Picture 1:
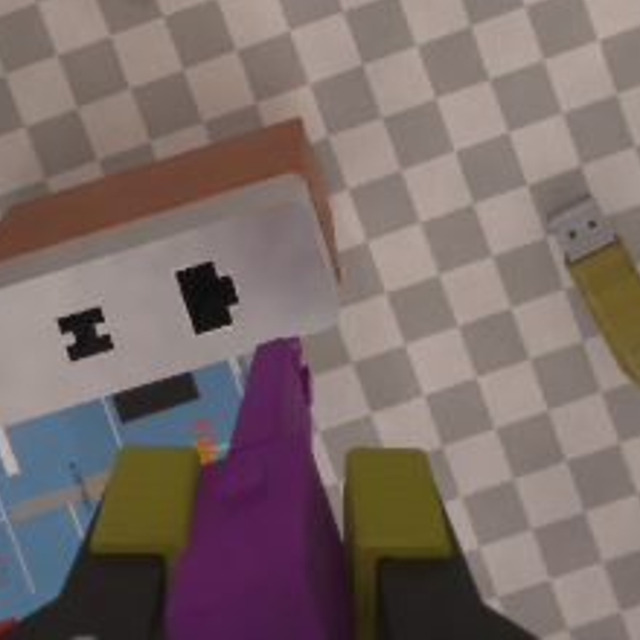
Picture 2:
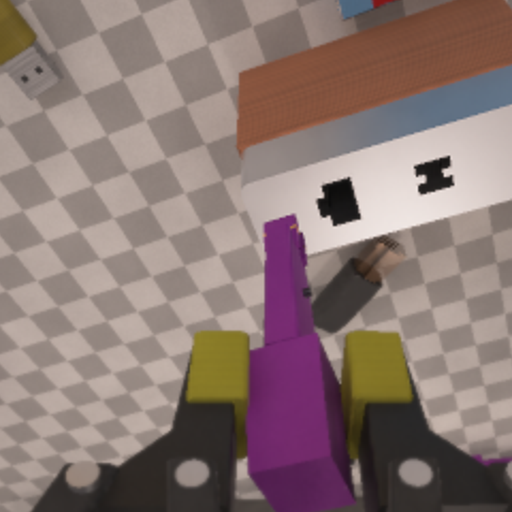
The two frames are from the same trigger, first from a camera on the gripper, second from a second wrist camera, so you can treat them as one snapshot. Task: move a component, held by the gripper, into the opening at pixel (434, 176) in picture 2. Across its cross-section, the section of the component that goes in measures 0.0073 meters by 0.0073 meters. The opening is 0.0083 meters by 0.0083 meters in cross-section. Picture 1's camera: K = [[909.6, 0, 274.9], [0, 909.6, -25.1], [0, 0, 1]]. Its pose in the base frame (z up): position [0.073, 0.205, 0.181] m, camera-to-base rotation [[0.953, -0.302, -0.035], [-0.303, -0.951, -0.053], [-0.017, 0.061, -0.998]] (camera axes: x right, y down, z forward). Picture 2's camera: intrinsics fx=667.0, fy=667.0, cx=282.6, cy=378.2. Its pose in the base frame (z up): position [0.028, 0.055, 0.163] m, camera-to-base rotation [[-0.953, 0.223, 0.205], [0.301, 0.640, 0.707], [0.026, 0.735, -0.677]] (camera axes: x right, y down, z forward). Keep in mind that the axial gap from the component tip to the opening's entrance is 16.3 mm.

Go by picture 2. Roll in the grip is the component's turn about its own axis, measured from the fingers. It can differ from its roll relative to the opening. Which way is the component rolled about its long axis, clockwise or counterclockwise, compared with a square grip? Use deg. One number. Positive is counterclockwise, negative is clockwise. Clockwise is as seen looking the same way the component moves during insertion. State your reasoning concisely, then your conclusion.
Across its tip, its midline runs from (268, 235) to (300, 225)
Square in the fingers, that would run from (267, 230) to (300, 229)
So it's rolled about 19° counterclockwise
So: 19
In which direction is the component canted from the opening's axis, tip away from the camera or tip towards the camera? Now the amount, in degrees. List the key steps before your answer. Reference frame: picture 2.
If it were straight, the component would be seen about 35° from end-on
It's seen about 38° from end-on
Its rear end leans 38 - 35 = 3° away from the camera, so its tip points towards the camera
So: 3° towards
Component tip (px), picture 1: (283, 362)
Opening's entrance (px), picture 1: (85, 334)
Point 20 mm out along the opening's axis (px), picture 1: (56, 391)
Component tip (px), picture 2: (284, 230)
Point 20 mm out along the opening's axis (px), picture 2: (451, 225)
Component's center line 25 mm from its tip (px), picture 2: (290, 310)
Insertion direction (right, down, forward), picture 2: [-0.03, -0.74, 0.68]
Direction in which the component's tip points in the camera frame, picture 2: [-0.05, -0.77, 0.64]
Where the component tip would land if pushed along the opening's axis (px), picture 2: (282, 190)
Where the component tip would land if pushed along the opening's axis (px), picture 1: (284, 318)
